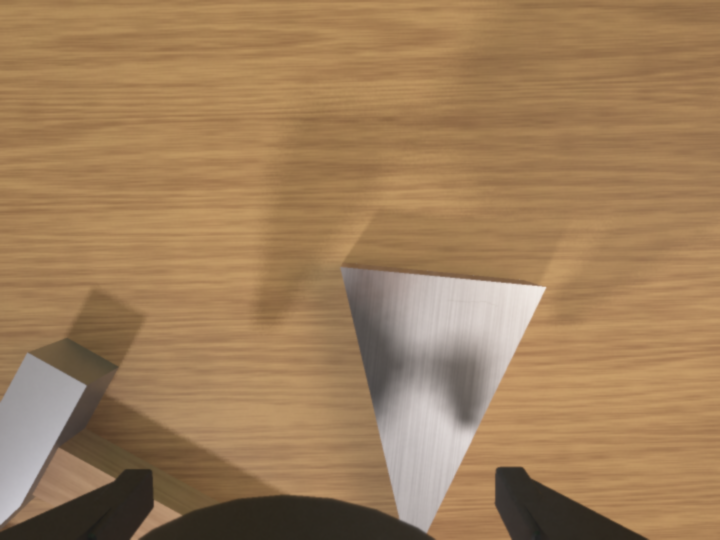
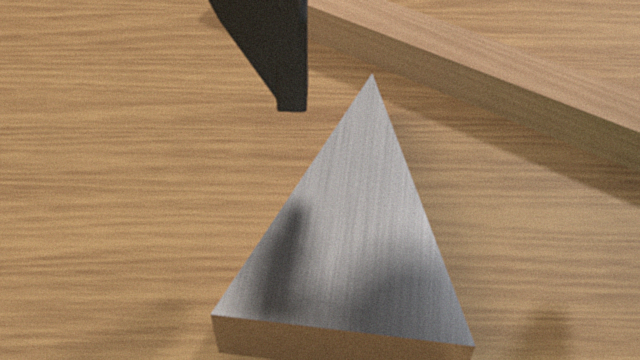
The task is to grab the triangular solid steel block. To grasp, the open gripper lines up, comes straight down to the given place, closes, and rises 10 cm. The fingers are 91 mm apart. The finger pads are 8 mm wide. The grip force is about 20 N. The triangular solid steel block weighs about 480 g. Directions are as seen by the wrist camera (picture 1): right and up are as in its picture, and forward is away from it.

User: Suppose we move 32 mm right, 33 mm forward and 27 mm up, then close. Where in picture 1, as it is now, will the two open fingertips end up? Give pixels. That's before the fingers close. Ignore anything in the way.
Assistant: [290, 364] and [561, 362]

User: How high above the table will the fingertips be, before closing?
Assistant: 10 mm

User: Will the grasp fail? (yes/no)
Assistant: no
